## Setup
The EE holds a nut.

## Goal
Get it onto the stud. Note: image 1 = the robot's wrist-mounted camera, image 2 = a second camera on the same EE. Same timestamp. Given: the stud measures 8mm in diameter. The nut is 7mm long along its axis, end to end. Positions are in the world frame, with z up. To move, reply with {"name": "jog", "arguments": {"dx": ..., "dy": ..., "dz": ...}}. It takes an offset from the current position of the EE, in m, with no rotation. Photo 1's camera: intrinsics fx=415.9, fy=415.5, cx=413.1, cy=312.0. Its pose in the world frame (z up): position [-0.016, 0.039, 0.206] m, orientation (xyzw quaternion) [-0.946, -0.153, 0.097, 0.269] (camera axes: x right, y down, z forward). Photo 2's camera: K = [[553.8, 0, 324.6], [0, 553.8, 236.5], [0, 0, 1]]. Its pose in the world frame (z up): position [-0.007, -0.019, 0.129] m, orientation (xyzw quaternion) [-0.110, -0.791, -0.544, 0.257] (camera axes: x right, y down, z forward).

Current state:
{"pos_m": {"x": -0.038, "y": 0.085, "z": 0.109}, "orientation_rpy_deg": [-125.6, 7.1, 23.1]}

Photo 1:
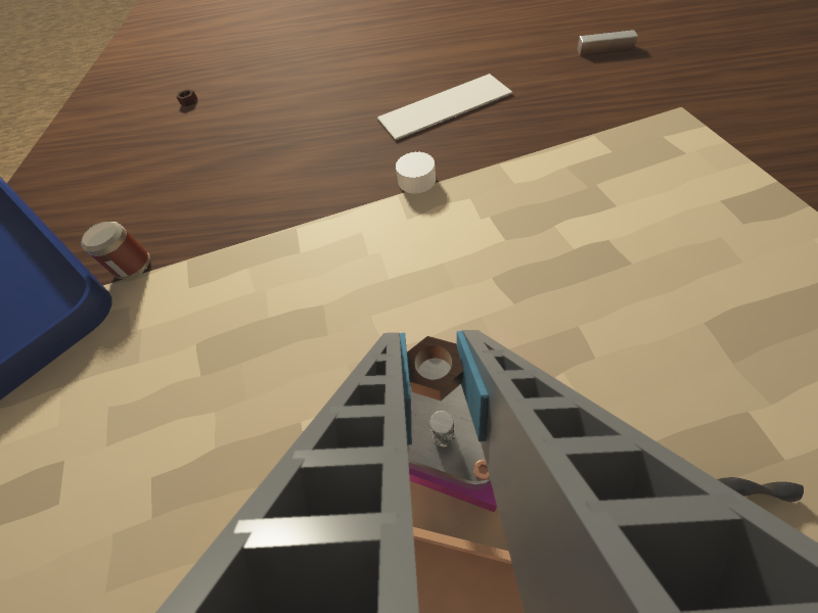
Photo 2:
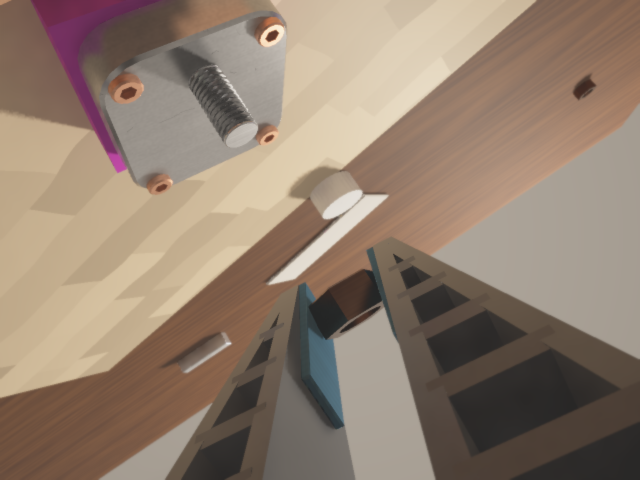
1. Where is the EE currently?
{"x": -0.038, "y": 0.085, "z": 0.109}
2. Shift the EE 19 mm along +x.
{"name": "jog", "arguments": {"dx": 0.019, "dy": 0.000, "dz": 0.000}}
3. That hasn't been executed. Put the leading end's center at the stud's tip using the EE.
{"name": "jog", "arguments": {"dx": 0.000, "dy": 0.000, "dz": -0.037}}
